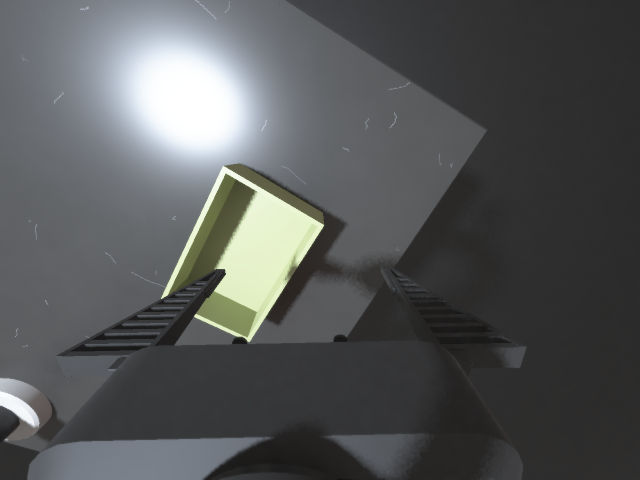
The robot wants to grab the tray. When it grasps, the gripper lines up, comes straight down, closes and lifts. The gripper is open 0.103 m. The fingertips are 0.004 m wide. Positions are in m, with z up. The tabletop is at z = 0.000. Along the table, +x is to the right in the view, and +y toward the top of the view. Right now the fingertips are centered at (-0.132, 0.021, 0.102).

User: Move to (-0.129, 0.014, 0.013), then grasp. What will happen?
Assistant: It swings in the fingers, since they grip too far from its center of mass.
